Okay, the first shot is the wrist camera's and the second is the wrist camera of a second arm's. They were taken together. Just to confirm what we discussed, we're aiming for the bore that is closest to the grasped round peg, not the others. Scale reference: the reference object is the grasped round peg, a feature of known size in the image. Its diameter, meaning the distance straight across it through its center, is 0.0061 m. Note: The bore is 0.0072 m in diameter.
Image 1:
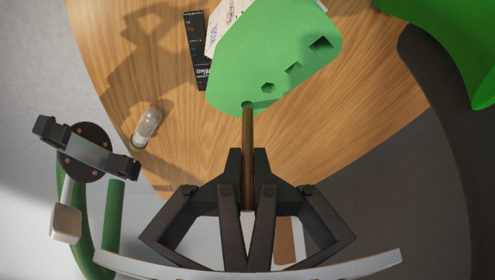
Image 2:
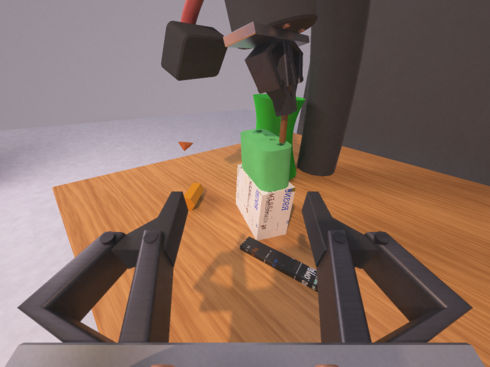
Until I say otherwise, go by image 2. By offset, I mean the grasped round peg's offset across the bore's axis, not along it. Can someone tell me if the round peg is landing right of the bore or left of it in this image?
It's landing right of it.
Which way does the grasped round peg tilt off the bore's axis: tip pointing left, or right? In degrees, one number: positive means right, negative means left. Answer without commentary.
-2
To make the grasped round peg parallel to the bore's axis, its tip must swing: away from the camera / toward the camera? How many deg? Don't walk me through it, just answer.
1° toward
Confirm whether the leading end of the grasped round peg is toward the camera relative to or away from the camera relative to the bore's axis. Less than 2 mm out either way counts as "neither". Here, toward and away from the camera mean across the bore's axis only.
neither
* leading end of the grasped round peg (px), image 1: (247, 110)
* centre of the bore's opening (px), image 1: (247, 105)
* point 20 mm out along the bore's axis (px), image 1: (247, 135)
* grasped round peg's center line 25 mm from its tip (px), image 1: (247, 151)
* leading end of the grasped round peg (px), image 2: (282, 142)
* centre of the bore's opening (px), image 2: (280, 144)
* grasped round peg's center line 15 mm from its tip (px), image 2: (283, 126)
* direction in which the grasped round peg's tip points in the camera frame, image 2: [0.00, 0.85, 0.53]
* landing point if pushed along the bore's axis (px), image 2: (281, 144)
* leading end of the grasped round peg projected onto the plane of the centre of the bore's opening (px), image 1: (247, 107)
